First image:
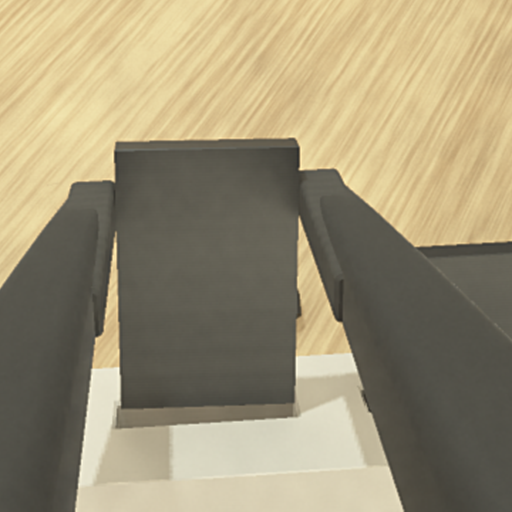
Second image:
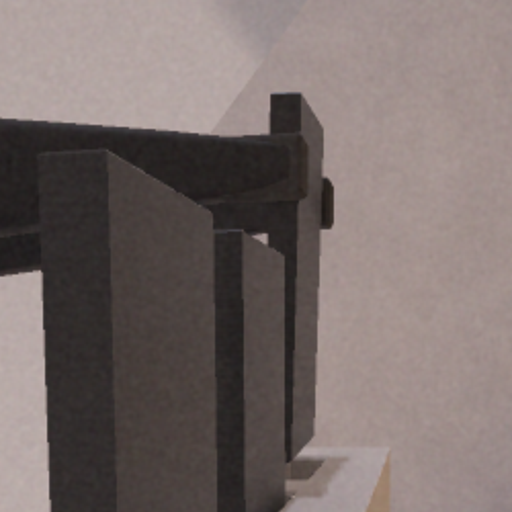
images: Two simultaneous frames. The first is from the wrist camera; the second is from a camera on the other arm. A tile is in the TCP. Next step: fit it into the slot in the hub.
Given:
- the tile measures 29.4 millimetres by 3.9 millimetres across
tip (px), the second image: [290, 448]

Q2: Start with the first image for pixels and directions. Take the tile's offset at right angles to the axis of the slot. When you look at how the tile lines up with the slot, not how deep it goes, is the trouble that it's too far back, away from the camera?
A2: No

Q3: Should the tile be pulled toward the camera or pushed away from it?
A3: pushed

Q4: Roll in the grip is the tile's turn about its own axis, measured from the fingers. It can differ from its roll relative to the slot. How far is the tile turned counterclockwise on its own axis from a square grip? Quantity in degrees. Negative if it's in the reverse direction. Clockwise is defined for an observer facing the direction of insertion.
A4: 0
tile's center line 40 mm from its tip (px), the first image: [206, 179]
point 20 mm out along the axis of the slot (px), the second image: [296, 326]
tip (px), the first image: [207, 399]
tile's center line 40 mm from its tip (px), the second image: [298, 159]
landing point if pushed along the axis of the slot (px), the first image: [208, 412]

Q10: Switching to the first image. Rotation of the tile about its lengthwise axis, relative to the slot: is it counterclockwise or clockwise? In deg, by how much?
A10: 0 degrees

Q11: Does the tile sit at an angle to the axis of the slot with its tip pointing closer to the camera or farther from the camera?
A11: closer
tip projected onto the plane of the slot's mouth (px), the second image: [290, 466]
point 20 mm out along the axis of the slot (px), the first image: [201, 306]
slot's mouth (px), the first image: [205, 408]

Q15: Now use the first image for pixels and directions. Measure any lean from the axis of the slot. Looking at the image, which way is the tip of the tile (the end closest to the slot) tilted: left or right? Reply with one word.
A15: left
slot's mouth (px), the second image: [297, 466]
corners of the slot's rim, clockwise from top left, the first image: [116, 403], [292, 391], [297, 414], [115, 426]
